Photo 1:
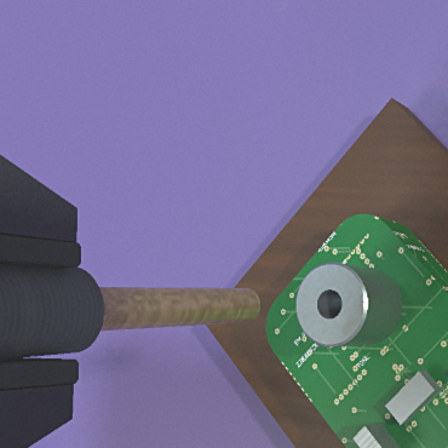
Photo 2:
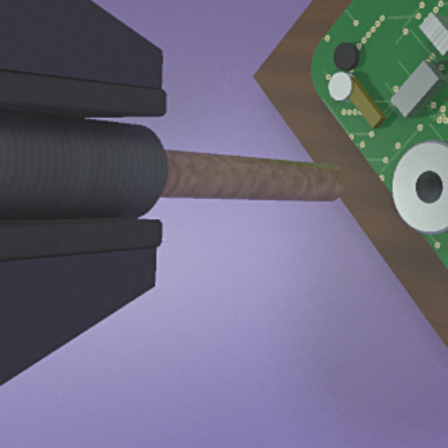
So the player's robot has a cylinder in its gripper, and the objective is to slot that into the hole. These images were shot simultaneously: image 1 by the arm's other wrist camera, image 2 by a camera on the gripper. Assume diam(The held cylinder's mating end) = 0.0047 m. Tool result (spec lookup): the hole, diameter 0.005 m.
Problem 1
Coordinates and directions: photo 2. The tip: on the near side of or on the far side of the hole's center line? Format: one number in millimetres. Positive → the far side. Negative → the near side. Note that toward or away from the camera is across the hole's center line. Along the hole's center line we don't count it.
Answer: 0.4
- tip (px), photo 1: (247, 305)
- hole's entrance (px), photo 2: (429, 187)
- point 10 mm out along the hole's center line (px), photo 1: (291, 302)
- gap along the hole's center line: 19.8 mm
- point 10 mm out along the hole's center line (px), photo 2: (385, 187)
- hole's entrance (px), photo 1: (329, 304)
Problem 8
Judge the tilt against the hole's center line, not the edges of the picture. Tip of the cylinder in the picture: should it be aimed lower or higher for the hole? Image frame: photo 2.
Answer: higher
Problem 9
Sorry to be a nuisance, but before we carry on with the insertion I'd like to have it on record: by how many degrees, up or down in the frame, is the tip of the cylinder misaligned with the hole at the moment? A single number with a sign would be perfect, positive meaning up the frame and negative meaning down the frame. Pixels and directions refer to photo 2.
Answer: -3°
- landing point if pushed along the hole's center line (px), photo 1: (331, 308)
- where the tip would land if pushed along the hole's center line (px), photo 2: (427, 182)
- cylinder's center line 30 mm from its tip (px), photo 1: (30, 310)
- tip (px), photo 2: (331, 183)
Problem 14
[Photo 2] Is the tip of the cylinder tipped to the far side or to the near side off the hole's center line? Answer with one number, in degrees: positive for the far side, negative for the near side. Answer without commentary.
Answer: 0
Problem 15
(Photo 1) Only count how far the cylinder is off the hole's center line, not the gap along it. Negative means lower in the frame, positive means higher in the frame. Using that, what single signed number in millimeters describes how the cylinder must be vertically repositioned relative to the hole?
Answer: +0.7 mm
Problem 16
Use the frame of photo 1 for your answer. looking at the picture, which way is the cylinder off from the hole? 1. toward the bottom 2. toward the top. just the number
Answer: 1
